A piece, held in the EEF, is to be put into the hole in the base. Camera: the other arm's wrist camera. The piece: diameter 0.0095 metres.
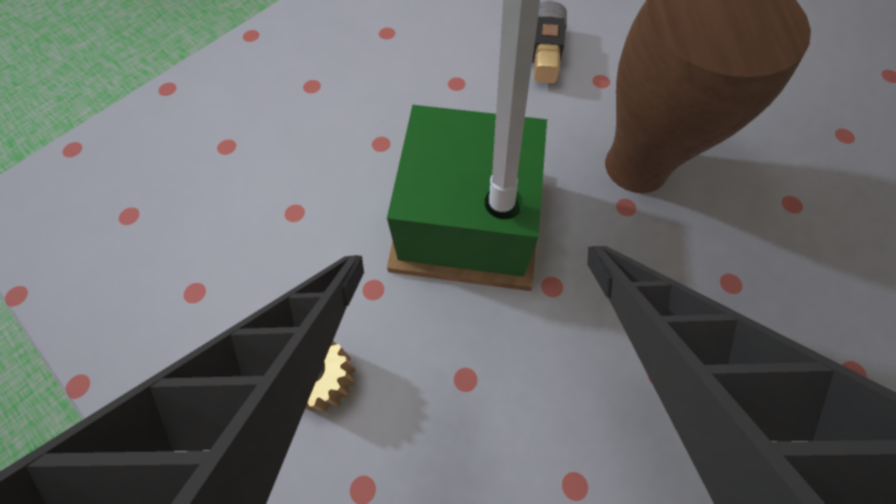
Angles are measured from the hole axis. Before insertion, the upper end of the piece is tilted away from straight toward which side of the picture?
Left
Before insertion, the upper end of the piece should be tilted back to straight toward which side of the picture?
Right
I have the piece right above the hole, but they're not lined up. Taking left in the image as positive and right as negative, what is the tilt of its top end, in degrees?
3°
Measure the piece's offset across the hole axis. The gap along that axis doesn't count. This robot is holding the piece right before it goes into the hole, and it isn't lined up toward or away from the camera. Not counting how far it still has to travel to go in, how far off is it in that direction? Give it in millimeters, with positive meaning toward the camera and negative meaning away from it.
+3.1 mm
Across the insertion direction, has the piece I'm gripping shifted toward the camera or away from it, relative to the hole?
It has shifted toward the camera.
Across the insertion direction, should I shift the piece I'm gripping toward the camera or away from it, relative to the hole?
I should shift it away from the camera.
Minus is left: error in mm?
-0.6 mm
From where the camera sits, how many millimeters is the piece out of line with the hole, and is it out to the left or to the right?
0.6 mm, to the left
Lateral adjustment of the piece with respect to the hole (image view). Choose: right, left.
Right
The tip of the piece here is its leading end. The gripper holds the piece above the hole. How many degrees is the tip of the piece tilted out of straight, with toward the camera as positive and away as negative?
+5°
